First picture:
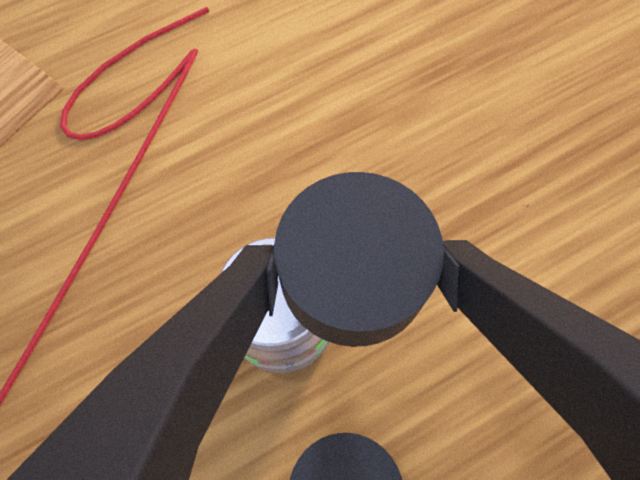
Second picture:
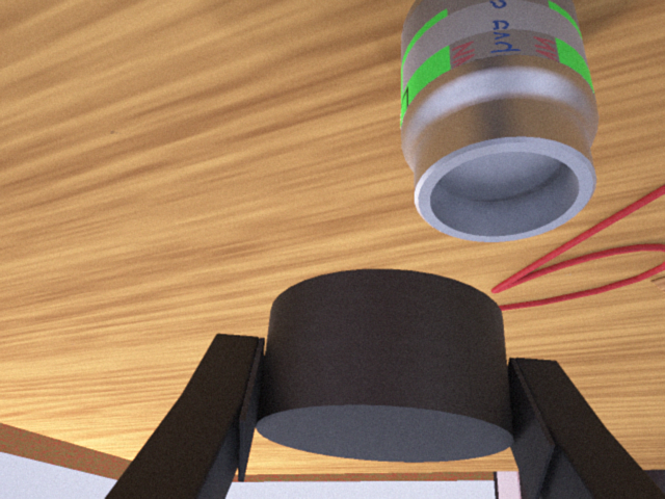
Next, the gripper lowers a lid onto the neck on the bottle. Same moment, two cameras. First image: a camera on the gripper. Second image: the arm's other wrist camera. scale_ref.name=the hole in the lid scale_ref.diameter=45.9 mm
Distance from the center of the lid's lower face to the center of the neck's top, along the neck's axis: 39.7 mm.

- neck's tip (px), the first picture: [271, 289]
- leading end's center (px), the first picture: [354, 272]
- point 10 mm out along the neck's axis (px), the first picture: [269, 282]
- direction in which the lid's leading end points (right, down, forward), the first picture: [0.01, 0.35, 0.94]
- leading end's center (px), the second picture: [384, 321]
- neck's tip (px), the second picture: [502, 198]
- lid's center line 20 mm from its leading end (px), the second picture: [382, 415]
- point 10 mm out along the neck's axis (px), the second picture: [505, 231]
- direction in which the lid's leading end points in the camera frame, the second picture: [0.07, -0.87, 0.49]
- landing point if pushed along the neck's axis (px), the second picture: [387, 174]
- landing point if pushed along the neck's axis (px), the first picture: [348, 301]
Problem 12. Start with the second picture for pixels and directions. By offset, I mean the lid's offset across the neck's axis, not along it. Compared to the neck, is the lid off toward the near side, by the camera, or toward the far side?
Toward the near side, 13.2 mm.
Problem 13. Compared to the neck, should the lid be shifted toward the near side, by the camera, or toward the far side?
Toward the far side, 13.2 mm.
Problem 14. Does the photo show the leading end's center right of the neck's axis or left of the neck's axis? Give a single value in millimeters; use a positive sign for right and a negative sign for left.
-28.4
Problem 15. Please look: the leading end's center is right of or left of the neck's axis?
left
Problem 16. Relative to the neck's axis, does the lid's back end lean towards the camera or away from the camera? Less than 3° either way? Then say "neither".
neither
